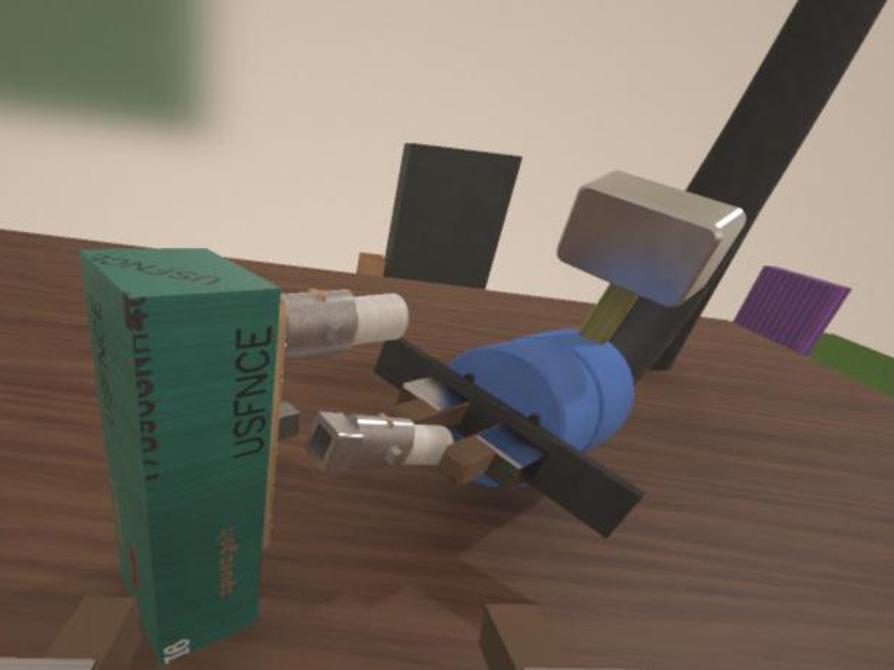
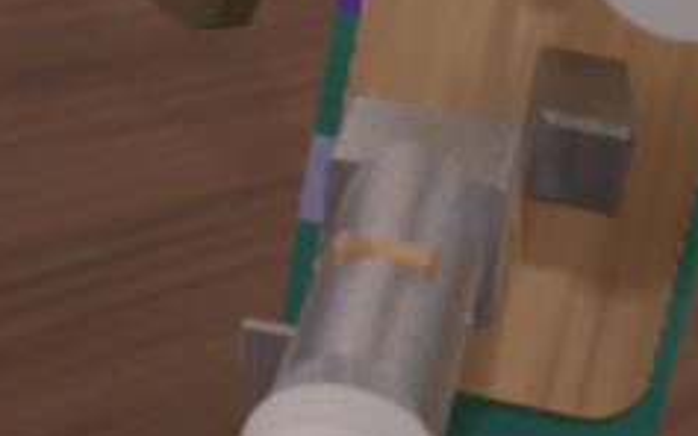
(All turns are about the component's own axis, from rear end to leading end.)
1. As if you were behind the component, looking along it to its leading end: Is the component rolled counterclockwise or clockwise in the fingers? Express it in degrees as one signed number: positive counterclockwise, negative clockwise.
-1.4
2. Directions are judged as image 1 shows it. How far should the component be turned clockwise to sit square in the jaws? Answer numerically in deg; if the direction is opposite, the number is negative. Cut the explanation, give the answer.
1.4
